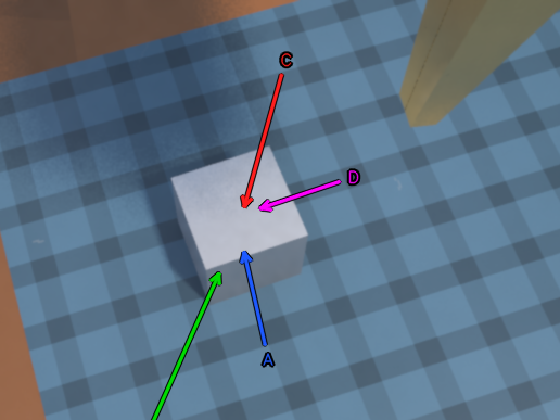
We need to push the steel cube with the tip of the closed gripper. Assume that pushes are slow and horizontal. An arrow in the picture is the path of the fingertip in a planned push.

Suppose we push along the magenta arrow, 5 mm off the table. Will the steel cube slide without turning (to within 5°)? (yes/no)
no
